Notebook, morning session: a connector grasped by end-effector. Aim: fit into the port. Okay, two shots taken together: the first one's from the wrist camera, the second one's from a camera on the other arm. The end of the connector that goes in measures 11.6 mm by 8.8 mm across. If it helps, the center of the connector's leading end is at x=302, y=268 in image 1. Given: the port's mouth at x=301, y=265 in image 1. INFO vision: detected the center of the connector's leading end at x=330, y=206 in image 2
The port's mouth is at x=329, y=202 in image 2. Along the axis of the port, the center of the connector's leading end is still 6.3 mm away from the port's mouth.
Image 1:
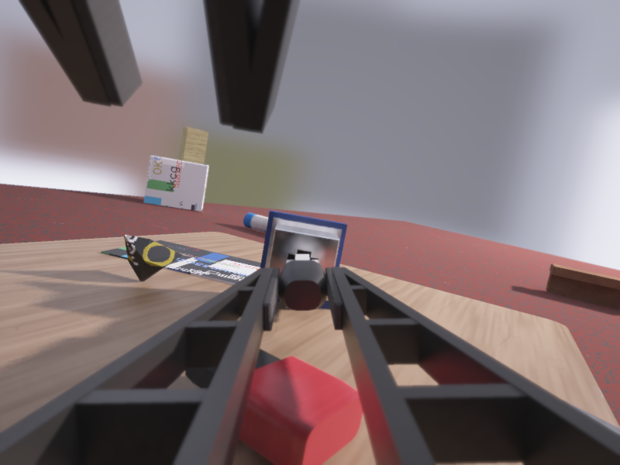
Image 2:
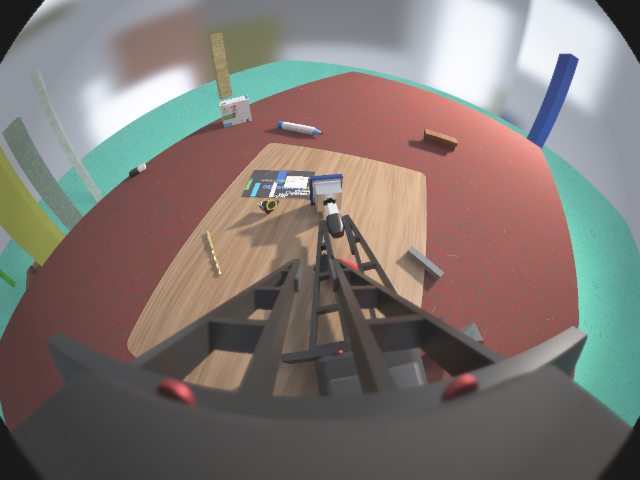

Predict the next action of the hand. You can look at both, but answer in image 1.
Roll the connector 10° clockwise, as seen from its back end. Then guide it straight in.
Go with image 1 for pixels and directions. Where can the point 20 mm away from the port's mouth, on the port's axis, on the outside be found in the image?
x=302, y=277
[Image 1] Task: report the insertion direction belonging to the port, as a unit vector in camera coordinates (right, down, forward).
[-0.02, -0.13, 0.99]
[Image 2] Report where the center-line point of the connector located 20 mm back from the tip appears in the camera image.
x=334, y=221
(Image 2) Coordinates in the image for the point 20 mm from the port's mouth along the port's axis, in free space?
x=333, y=216
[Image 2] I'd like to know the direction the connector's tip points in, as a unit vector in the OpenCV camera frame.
[-0.15, -0.80, 0.59]
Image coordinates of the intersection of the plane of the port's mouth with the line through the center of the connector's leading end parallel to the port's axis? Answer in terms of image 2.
x=329, y=202
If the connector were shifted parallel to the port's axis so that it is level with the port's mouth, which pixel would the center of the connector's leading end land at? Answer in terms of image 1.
x=302, y=264
